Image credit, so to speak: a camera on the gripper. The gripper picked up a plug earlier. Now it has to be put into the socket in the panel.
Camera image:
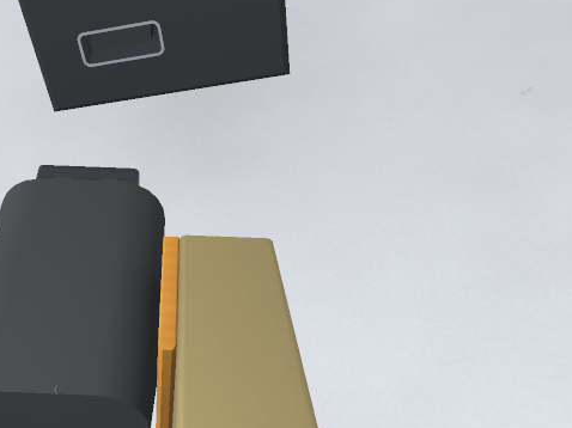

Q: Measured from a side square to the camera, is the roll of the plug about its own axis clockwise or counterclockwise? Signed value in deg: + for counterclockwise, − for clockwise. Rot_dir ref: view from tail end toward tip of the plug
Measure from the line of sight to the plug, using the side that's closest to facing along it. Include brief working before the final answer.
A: Across its tip, its midline runs from (40, 179) to (139, 183)
Square to the camera, that would run from (40, 171) to (138, 191)
So it's rolled about 11° counterclockwise
Final answer: +11
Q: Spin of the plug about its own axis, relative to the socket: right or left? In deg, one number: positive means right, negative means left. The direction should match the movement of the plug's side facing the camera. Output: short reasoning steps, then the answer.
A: Across its tip, its midline runs from (40, 179) to (139, 183)
Matched to the socket, that would run from (42, 188) to (138, 174)
So it's rolled about 12° right
Final answer: +12
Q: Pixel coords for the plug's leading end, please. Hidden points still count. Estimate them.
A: (89, 181)
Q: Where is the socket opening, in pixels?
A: (120, 44)
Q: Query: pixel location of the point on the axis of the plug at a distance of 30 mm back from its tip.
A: (57, 367)
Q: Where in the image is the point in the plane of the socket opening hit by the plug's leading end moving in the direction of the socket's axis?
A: (113, 42)
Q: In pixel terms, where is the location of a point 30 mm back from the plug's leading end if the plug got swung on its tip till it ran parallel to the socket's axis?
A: (57, 367)
